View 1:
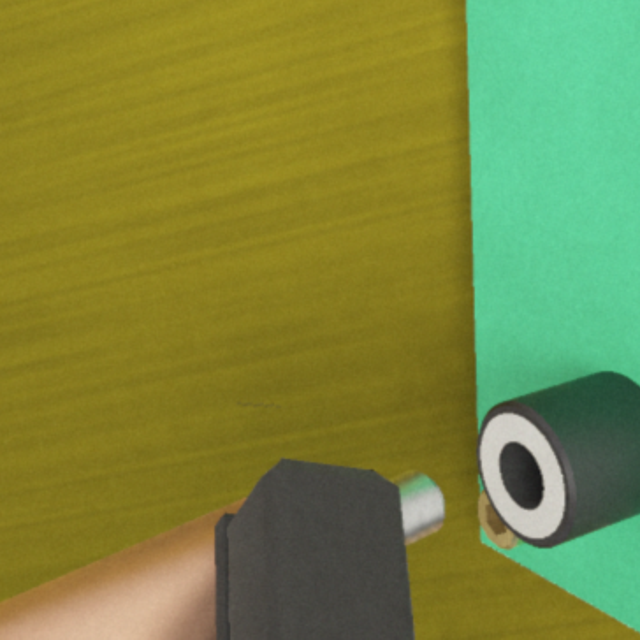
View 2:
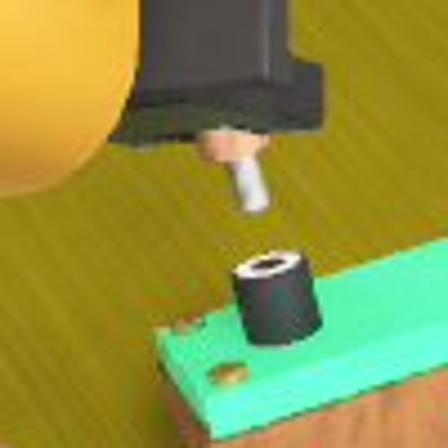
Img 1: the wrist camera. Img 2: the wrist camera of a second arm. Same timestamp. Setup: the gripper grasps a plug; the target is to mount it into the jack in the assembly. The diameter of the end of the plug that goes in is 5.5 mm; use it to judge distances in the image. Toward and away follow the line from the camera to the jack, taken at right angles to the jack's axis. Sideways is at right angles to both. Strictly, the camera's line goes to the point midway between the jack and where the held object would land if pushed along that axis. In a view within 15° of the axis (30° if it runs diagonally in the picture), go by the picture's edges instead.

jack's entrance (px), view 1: (521, 475)
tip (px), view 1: (429, 497)
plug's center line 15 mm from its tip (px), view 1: (286, 564)
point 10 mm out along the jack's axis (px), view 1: (431, 506)
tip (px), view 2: (256, 208)
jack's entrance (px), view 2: (267, 264)
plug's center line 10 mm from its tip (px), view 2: (238, 153)
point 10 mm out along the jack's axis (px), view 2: (253, 207)
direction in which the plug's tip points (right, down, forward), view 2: [0.30, 0.92, 0.26]
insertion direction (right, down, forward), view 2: [0.24, 0.95, 0.20]
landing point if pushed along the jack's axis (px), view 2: (269, 262)
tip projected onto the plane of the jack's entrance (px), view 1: (516, 468)

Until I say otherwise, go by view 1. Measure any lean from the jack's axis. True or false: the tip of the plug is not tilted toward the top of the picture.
False

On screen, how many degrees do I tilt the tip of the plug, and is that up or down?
5°, down

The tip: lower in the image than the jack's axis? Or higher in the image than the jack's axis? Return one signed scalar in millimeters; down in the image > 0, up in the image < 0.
-0.7

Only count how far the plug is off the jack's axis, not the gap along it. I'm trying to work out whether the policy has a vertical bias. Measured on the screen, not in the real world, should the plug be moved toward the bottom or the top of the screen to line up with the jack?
Bottom

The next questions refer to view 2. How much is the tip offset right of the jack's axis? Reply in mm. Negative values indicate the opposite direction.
0.3
